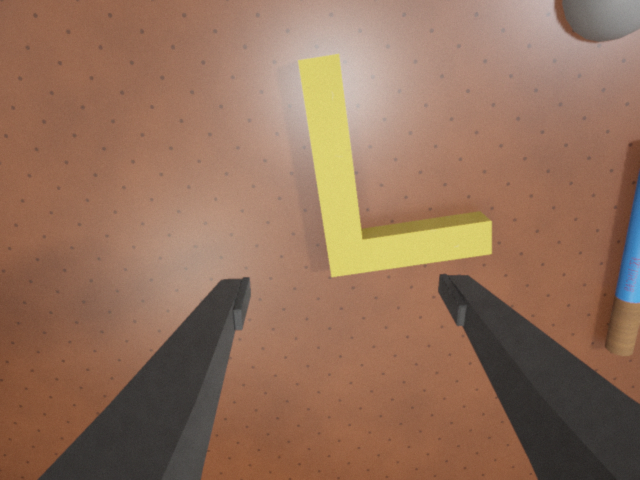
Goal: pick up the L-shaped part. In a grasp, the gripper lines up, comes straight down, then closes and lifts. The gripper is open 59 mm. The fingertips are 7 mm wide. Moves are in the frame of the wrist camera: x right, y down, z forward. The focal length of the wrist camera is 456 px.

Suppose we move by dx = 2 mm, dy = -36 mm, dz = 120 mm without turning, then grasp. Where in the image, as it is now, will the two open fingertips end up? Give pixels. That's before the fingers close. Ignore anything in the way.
(285, 201) and (387, 200)

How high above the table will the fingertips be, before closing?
10 mm

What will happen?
It's held firmly, and lifts cleanly.

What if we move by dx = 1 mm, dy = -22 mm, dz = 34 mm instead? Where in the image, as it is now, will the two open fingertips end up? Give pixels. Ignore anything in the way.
(267, 220) and (419, 217)

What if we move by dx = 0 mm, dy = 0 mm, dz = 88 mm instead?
(277, 268) and (393, 266)
